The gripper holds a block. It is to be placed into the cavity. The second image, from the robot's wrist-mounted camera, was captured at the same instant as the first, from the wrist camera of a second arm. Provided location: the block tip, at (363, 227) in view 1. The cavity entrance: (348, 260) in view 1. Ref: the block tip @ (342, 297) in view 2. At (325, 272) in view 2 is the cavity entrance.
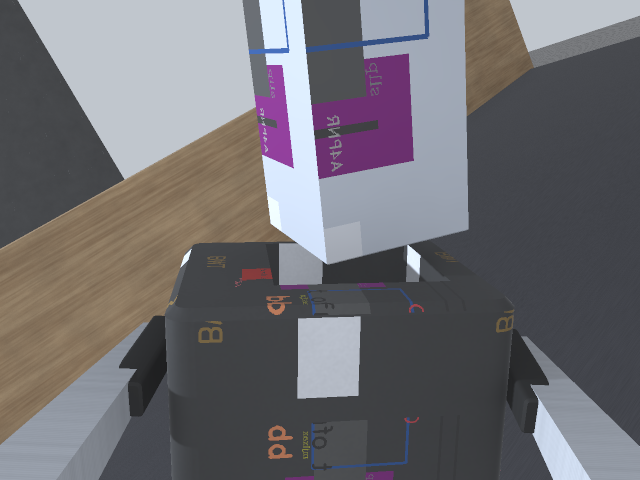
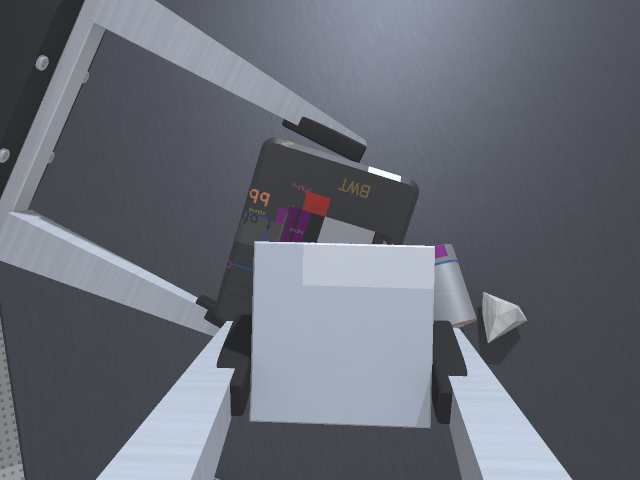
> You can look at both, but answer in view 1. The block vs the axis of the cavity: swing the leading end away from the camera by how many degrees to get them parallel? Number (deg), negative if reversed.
-6
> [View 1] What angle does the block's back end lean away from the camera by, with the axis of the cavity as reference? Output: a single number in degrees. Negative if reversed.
-6
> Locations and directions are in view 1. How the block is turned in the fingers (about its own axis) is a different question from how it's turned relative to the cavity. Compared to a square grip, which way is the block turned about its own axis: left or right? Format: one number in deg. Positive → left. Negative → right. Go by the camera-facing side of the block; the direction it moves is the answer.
0
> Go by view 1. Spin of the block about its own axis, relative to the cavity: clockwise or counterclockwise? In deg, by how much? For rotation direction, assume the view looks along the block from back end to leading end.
16 degrees counterclockwise
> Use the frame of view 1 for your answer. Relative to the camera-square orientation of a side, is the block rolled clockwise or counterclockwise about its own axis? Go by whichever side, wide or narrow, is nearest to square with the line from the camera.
counterclockwise
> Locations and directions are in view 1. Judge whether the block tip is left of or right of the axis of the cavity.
right
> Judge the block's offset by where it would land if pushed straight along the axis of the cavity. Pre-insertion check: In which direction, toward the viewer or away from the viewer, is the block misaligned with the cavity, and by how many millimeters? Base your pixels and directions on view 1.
Away from the viewer, 8.3 mm
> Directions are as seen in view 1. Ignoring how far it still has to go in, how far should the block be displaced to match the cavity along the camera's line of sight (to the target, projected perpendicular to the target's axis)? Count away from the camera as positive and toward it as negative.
-8.3 mm
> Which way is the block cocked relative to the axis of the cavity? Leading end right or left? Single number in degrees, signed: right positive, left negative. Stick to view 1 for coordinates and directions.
+6
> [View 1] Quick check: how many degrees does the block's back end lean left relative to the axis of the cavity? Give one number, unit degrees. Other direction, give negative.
+6
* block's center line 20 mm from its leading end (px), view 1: (357, 144)
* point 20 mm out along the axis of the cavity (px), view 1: (350, 173)
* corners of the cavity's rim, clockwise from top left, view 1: (265, 243), (404, 241), (450, 280), (273, 285)
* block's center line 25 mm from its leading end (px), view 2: (342, 304)
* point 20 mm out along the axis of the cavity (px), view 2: (326, 285)
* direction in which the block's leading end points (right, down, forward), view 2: [0.04, 0.01, 1.00]
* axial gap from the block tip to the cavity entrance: 6.1 mm
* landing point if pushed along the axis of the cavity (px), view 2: (342, 292)
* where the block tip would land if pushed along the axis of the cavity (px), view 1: (362, 252)
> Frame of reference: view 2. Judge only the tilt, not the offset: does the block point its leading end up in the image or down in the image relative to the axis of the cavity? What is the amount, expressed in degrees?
8 degrees down
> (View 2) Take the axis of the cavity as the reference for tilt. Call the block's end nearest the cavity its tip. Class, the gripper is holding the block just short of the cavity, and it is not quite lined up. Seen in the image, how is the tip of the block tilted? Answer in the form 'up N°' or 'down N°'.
down 8°
